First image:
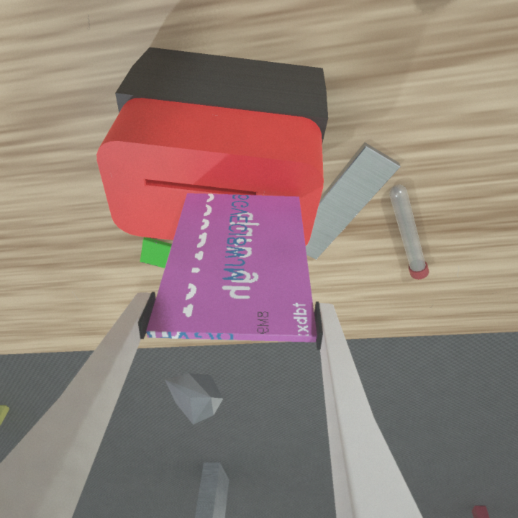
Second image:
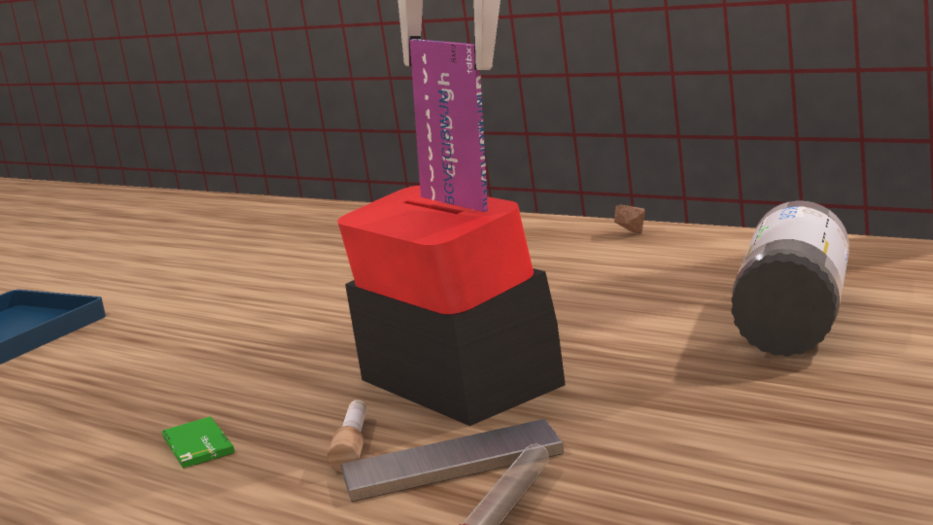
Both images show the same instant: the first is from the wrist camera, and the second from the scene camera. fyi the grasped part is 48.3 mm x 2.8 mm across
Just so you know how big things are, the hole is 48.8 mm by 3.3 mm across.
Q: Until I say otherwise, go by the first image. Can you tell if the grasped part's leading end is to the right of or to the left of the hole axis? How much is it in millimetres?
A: Right, 18.7 mm
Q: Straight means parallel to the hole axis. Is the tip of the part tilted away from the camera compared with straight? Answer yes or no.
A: yes
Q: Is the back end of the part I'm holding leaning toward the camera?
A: Yes.
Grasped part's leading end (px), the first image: (243, 197)
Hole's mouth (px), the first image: (200, 189)
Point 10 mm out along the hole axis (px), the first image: (196, 204)
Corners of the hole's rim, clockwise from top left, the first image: (144, 179), (256, 192), (255, 198), (145, 185)
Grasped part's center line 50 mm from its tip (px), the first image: (237, 272)
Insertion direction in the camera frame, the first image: [0.07, -0.75, 0.66]
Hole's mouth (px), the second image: (431, 206)
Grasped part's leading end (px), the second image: (453, 204)
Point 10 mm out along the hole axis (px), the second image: (426, 187)
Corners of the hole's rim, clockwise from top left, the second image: (401, 202), (407, 199), (462, 211), (457, 213)
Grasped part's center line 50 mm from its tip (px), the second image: (447, 101)
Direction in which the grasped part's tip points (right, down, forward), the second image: [0.06, 0.96, 0.28]
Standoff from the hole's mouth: 3.4 mm
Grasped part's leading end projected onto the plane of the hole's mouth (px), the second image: (455, 210)
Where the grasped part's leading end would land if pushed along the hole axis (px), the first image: (244, 192)
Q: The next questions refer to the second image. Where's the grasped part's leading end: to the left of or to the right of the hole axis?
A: Right
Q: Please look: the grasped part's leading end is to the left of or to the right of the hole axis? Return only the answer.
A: Right
